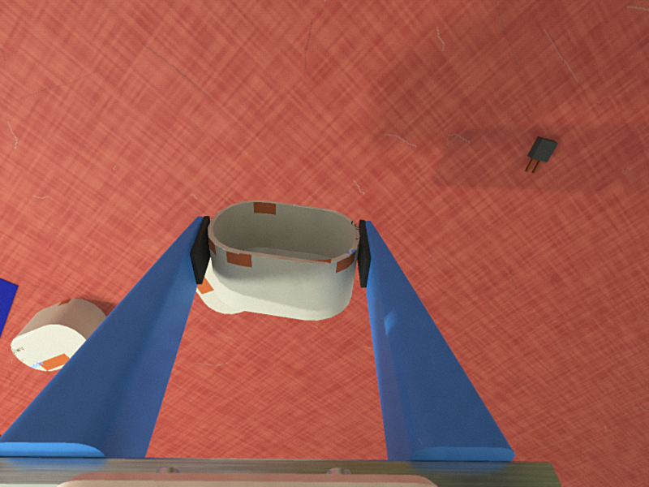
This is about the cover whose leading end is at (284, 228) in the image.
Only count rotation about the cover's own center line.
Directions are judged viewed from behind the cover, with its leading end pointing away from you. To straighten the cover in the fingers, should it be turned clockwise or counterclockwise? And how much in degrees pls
clockwise, 9°
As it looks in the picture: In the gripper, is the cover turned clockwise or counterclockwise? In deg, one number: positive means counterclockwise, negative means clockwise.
-9
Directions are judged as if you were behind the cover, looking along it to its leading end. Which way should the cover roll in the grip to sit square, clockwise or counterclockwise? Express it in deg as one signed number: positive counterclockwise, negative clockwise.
-9
